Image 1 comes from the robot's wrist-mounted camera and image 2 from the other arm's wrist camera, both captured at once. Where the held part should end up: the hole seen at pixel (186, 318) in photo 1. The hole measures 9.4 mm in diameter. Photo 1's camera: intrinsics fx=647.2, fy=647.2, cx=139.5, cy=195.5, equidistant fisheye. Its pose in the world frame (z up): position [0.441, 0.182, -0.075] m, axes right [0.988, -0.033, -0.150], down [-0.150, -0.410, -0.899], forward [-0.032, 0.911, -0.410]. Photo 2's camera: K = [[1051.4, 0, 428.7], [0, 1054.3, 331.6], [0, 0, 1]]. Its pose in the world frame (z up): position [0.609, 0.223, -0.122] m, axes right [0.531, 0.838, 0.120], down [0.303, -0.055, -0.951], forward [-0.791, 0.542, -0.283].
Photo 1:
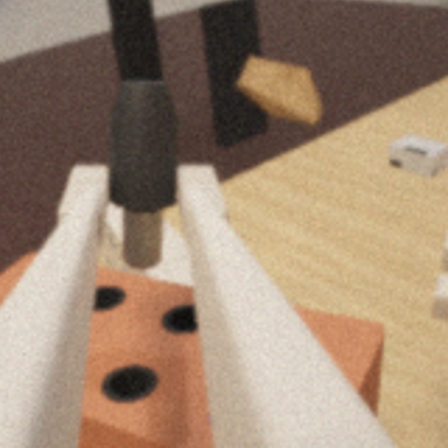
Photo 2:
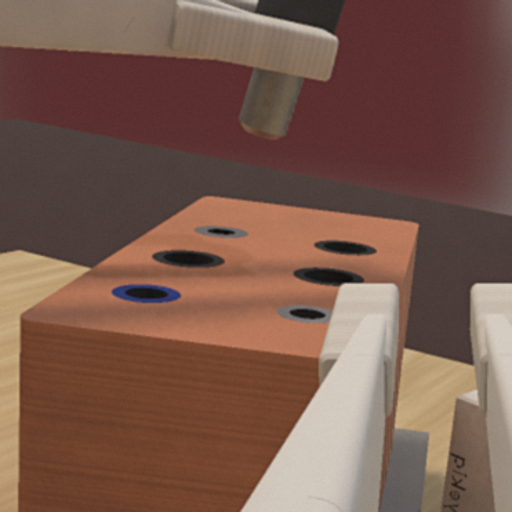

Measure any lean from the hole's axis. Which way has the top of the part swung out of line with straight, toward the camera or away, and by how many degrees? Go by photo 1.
Away from the camera, 10°
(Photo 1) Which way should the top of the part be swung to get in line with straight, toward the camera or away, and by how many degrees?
Toward the camera, 10°
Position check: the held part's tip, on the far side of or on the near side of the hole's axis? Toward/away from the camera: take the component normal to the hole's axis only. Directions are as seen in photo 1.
Near side
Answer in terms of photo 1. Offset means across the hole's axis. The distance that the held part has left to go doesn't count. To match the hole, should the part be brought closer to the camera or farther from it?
Farther
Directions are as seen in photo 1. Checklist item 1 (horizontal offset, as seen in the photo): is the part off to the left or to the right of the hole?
Left
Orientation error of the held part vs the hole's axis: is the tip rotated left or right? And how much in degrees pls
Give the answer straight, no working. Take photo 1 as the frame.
Left, 10°
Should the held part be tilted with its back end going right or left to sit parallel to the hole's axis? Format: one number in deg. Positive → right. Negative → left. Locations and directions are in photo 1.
-10
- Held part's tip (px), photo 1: (142, 264)
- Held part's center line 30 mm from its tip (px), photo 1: (144, 124)
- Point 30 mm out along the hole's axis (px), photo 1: (171, 211)
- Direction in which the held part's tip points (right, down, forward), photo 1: [-0.01, 0.97, 0.25]
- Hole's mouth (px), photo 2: (328, 276)
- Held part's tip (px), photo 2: (260, 133)
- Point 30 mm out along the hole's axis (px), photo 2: (344, 111)
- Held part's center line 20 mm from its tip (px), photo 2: (294, 23)
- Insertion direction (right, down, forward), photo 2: [-0.12, 0.95, 0.28]
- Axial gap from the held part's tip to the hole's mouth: 24.4 mm
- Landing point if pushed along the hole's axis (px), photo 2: (250, 267)
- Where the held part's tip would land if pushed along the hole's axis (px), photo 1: (157, 353)
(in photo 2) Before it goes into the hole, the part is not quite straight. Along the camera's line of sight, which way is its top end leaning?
Toward the camera
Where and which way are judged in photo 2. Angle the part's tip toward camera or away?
toward
